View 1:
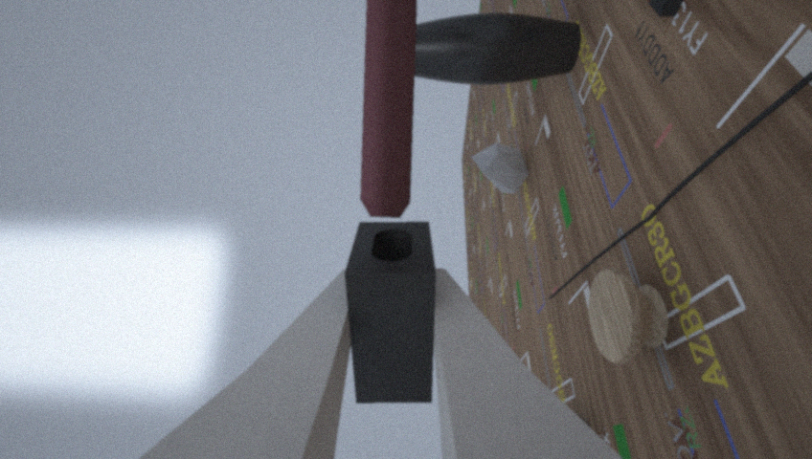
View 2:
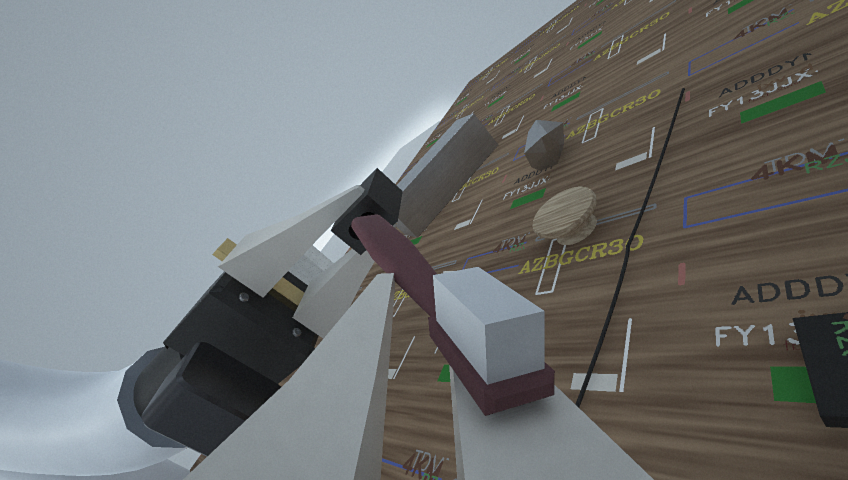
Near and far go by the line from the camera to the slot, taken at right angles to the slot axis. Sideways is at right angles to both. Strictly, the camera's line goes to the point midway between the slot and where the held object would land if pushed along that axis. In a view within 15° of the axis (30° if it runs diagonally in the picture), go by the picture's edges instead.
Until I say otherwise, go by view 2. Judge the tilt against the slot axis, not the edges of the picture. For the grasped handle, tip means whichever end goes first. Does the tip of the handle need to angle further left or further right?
Further right
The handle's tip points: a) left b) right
a
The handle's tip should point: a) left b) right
b
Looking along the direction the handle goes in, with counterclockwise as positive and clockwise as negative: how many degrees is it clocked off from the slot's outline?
-42°
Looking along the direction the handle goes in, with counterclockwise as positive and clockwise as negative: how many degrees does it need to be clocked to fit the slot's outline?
42°
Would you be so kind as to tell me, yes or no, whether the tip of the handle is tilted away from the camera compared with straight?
Yes
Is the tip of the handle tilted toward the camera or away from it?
away
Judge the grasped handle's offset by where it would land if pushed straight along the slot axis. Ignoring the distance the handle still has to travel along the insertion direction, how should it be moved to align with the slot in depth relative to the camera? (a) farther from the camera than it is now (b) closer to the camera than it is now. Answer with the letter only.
a
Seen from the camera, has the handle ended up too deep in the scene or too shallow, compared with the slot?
Too shallow
